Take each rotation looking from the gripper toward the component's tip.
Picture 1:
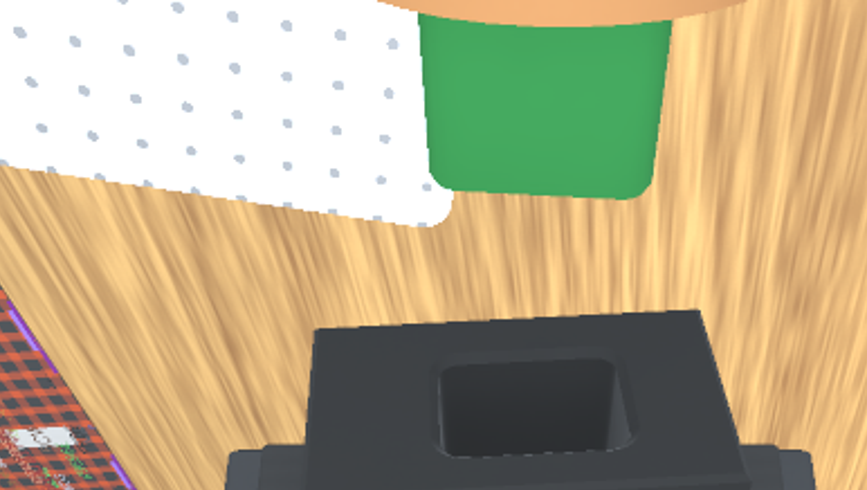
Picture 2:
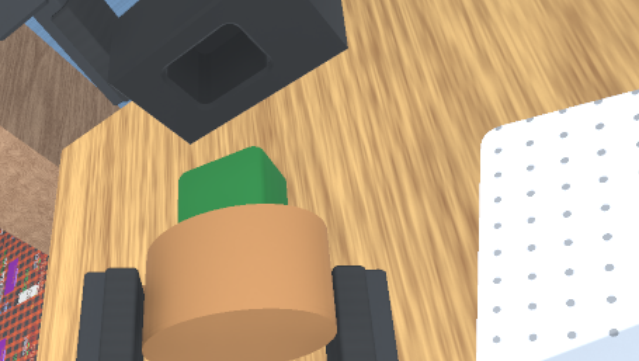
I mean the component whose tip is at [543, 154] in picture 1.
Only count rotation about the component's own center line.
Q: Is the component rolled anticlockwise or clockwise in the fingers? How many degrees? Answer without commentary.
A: anticlockwise, 30 deg

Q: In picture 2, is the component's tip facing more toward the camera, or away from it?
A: away

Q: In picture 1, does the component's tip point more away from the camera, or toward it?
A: away

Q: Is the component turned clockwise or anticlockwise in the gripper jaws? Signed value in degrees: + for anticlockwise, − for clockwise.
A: 30
